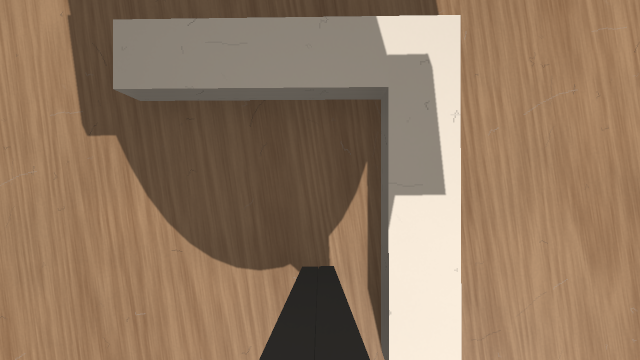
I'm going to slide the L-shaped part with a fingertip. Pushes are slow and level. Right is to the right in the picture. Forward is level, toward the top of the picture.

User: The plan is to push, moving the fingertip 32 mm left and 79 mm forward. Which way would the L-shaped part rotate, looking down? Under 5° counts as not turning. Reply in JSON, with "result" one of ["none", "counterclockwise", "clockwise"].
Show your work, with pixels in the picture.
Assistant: The push goes from [318, 277] to [218, 26].
In the picture, it goes mostly up.
The center of mass is at [345, 135].
The push's line passes left of the center of mass.
Pushing up, left of the center of mass, turns it clockwise.
Answer: {"result": "clockwise"}
